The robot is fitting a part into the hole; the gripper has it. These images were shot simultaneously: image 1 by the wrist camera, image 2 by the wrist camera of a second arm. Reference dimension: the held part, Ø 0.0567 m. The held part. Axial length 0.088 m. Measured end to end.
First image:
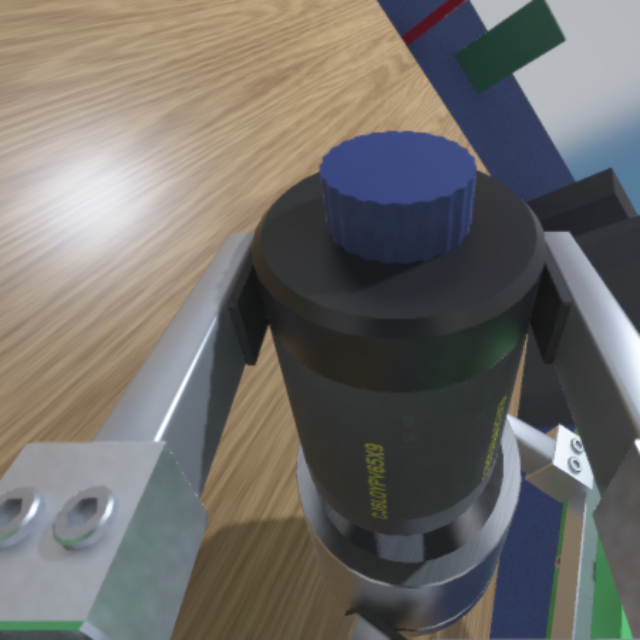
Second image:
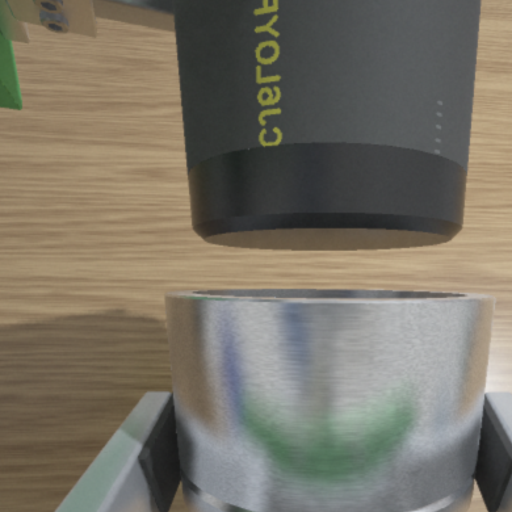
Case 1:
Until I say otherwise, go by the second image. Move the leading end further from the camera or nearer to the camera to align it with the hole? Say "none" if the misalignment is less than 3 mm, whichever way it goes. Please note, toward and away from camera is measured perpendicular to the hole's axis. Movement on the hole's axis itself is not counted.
none
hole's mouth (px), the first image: (407, 445)
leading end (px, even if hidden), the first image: (400, 425)
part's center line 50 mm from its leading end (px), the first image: (399, 308)
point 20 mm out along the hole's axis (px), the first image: (408, 408)
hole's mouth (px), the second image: (329, 292)
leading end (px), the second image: (327, 242)
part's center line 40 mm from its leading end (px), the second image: (327, 27)
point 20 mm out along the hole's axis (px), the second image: (330, 195)
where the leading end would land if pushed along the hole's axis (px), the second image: (327, 292)
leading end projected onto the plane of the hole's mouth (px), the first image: (400, 444)
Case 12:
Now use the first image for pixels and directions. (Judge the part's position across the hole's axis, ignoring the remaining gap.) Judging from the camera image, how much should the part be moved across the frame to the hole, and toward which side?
2.3 mm toward the right
